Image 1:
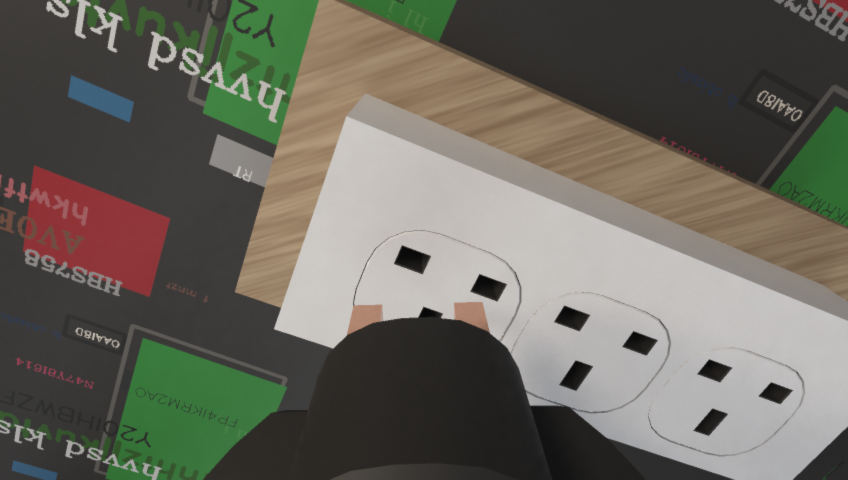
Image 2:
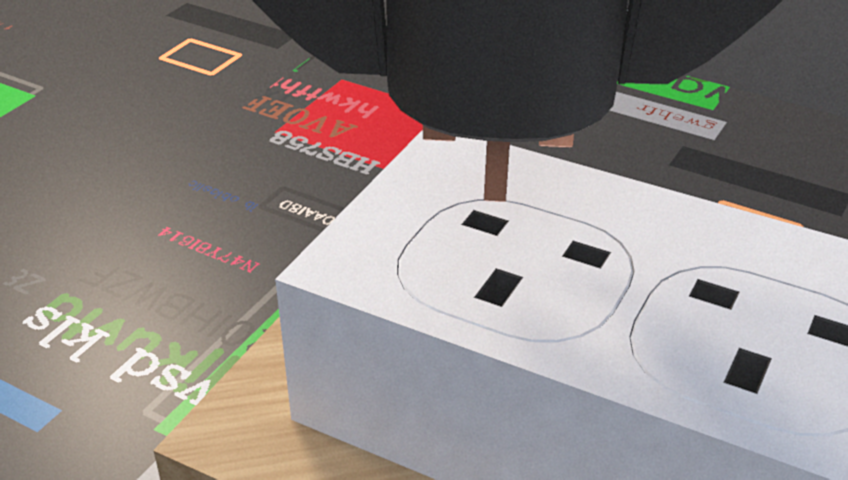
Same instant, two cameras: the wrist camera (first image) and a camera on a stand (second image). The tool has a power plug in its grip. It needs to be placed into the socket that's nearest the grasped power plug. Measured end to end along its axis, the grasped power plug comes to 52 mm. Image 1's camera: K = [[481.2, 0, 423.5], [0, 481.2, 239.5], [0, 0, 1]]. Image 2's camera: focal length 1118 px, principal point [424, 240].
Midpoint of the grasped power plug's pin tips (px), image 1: [419, 345]
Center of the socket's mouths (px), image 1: [436, 302]
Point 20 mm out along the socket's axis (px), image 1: [439, 348]
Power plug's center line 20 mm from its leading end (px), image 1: [419, 408]
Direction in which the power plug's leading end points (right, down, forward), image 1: [-0.01, -0.40, 0.92]
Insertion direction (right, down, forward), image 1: [0.00, -0.41, 0.91]
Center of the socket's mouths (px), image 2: [515, 264]
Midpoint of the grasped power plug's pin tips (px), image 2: [496, 167]
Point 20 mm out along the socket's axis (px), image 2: [520, 180]
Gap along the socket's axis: 21.4 mm
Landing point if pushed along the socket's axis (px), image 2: [492, 257]
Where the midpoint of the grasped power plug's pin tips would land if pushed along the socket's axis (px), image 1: [420, 297]

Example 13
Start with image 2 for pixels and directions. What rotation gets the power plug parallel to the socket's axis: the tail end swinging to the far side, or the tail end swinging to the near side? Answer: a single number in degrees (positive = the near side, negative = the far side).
1

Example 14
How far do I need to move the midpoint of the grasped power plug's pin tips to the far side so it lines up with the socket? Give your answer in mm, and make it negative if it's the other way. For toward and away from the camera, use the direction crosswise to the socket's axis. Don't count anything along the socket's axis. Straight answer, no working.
-1.8

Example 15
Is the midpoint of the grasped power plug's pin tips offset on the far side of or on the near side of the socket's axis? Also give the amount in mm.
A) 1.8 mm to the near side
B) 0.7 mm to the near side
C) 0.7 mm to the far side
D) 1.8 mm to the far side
D

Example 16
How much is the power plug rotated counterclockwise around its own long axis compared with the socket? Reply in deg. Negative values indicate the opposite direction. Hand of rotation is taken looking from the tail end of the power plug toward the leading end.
24

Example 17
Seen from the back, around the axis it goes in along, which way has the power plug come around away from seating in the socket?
Counterclockwise

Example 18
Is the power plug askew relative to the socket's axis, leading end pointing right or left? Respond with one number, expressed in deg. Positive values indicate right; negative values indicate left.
-1
